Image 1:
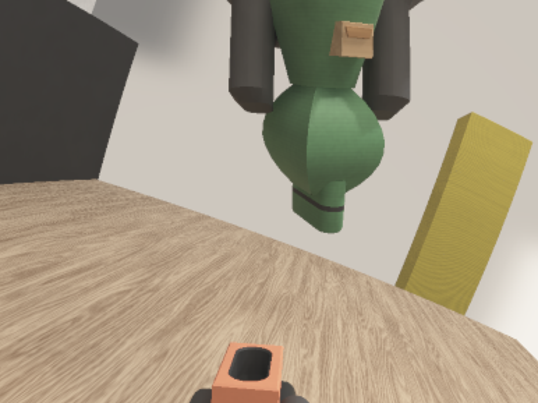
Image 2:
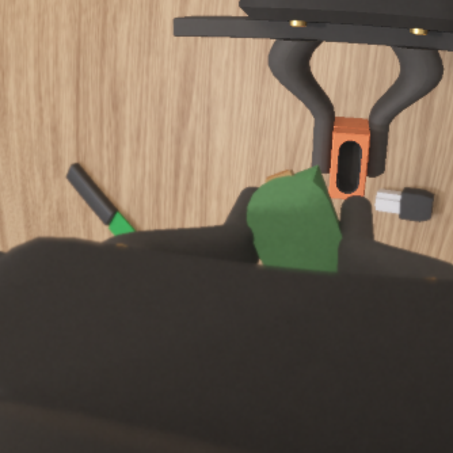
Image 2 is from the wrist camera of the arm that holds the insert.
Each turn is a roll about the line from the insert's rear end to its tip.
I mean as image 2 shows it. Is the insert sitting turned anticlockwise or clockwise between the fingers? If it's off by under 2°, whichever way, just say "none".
anticlockwise
